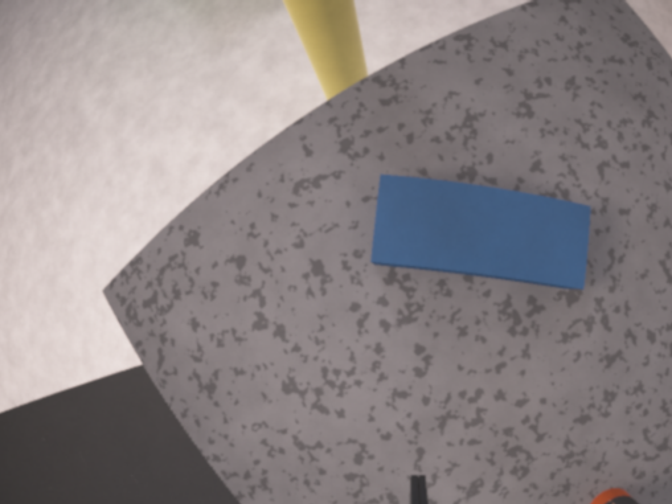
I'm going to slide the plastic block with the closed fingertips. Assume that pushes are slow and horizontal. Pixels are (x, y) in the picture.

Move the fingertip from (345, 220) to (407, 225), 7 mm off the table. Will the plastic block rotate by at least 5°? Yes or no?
No
